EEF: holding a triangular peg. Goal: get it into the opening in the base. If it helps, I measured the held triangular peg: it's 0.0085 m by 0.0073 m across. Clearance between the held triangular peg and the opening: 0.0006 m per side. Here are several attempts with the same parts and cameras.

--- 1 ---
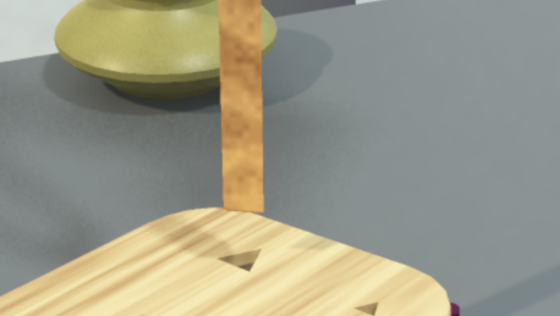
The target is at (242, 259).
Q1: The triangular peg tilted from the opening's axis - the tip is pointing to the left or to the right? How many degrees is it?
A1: 6° left
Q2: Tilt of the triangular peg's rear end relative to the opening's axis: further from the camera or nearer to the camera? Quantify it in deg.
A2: 8° further

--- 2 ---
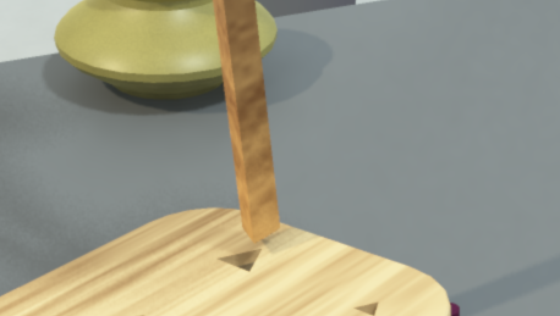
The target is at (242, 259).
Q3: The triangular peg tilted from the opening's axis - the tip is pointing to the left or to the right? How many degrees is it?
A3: 0°
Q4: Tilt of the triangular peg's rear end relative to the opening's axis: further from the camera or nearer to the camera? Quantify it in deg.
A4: 0°

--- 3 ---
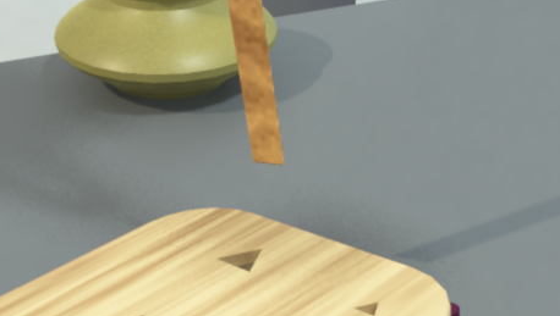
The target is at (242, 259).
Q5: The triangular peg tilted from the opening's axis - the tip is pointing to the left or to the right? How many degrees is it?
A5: 2° right
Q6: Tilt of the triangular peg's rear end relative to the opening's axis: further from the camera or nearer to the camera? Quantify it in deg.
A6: 2° nearer

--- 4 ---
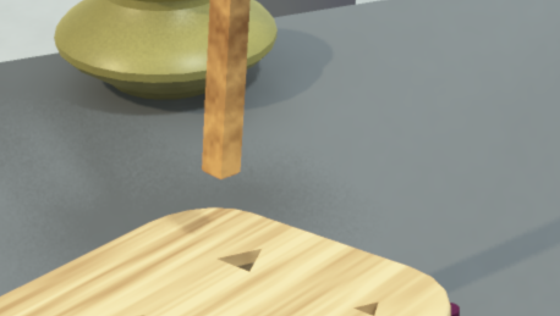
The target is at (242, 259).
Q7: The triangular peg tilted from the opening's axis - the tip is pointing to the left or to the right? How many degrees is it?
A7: 11° left
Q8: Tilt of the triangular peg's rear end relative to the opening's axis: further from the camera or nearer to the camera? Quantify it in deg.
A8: 10° further

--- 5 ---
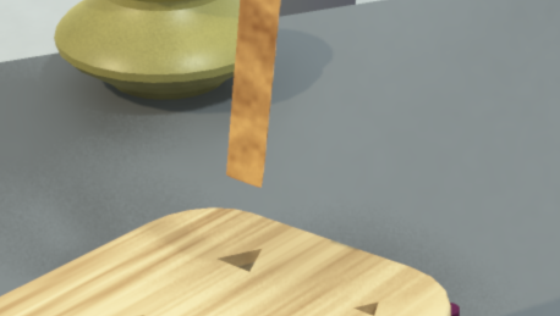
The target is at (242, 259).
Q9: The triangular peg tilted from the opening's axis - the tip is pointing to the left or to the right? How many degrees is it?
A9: 11° left
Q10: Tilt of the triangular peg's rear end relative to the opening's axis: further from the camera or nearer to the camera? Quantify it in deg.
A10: 1° nearer

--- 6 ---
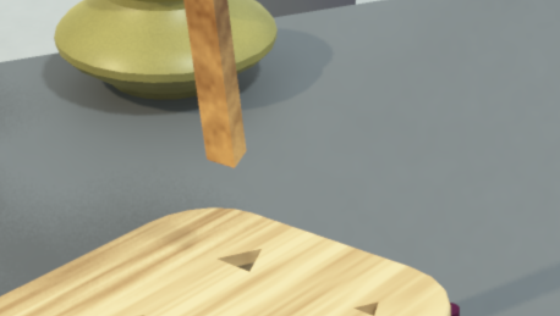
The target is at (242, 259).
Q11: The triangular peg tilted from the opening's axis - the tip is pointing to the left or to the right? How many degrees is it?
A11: 0°
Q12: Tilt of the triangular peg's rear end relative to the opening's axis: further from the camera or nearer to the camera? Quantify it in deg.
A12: 0°
